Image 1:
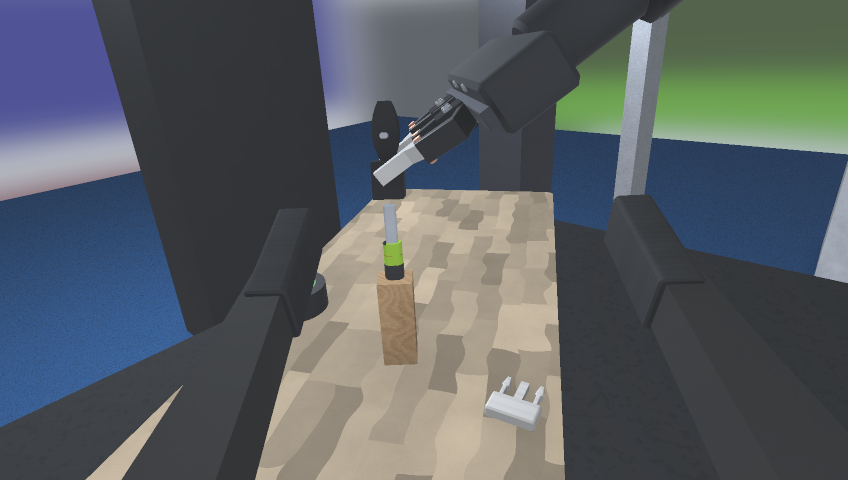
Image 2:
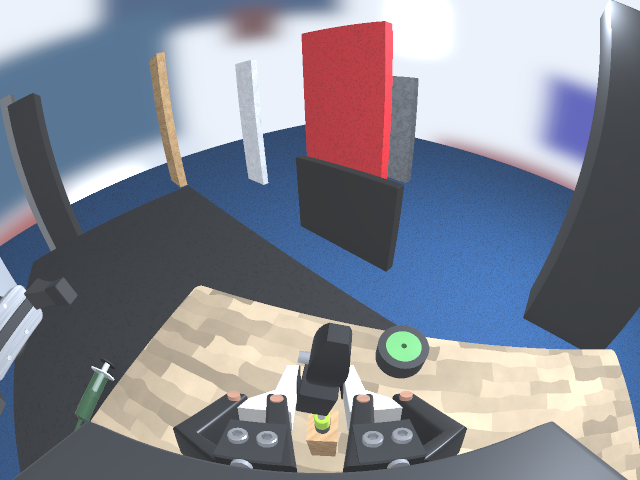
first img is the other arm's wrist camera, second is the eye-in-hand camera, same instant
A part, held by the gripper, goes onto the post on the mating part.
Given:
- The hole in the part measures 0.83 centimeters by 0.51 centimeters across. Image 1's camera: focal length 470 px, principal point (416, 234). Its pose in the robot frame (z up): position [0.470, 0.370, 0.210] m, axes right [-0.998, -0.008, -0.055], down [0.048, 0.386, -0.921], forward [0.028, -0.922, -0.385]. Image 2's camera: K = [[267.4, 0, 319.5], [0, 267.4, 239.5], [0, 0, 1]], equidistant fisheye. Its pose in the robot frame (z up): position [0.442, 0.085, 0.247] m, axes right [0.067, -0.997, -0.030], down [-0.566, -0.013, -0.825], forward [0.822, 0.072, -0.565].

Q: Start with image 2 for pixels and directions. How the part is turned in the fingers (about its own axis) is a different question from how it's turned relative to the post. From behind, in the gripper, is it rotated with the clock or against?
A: with
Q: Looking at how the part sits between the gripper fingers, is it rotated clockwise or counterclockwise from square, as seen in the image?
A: Clockwise
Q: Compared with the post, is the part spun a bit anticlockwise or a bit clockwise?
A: clockwise
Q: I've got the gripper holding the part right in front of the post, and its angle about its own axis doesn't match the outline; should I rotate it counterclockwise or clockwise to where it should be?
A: Rotate it 4° counterclockwise.
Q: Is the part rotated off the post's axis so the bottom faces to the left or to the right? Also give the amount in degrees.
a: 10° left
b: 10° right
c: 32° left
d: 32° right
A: a
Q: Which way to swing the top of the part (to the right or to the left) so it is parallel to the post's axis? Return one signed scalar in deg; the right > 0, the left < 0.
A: -10
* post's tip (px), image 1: (389, 205)
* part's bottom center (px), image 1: (389, 197)
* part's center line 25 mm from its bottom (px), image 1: (387, 156)
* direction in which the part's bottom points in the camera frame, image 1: [0.04, 0.98, 0.21]
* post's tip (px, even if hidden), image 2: (320, 399)
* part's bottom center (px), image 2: (314, 396)
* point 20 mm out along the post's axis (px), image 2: (319, 383)
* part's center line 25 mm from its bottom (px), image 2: (322, 375)
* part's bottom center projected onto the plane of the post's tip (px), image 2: (314, 400)
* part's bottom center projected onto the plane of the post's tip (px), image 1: (390, 206)
